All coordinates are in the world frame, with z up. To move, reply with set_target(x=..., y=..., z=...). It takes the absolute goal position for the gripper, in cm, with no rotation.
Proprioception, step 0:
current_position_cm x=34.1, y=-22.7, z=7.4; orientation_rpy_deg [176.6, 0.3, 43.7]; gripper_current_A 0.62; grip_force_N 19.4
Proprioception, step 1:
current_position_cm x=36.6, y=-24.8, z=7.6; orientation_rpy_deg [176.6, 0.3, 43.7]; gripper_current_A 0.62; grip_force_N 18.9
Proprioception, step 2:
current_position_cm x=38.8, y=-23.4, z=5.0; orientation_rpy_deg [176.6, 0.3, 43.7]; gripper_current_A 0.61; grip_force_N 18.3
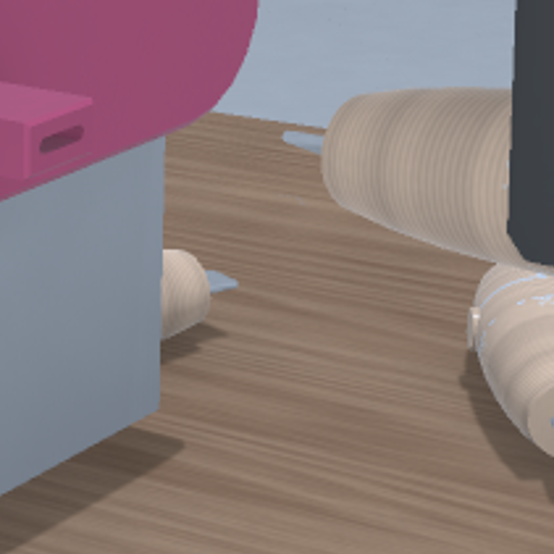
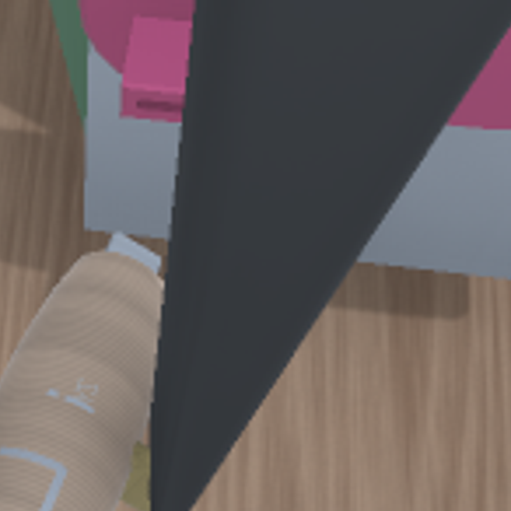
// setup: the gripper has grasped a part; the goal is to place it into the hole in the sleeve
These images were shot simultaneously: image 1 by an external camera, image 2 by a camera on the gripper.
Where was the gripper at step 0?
x=34.1, y=-22.7, z=7.4
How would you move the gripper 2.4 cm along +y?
set_target(x=38.8, y=-21.0, z=5.0)
